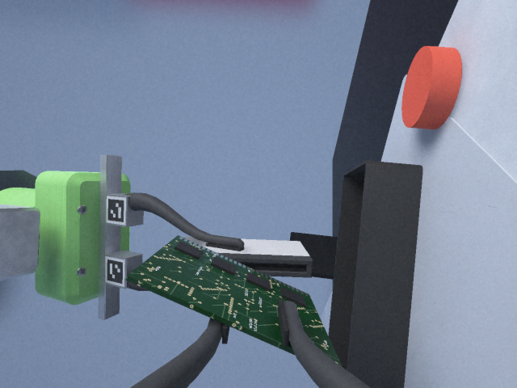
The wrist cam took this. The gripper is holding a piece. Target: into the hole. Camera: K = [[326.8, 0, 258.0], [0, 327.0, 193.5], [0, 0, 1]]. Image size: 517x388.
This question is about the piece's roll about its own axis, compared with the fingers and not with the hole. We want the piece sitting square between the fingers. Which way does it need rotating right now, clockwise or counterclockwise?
It needs rotating counterclockwise, by 22°.
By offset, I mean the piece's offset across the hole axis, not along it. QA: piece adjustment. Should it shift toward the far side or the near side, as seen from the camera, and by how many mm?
Far side, 2.1 mm
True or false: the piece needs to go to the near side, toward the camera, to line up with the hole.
False
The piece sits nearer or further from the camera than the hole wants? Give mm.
Nearer, 2.1 mm.
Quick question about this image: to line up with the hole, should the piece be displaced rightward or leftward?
It should be displaced leftward.
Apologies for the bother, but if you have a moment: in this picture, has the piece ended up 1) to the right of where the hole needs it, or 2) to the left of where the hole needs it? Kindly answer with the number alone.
1
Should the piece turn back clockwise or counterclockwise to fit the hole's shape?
counterclockwise
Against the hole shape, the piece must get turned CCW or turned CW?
CCW
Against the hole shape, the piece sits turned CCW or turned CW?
CW
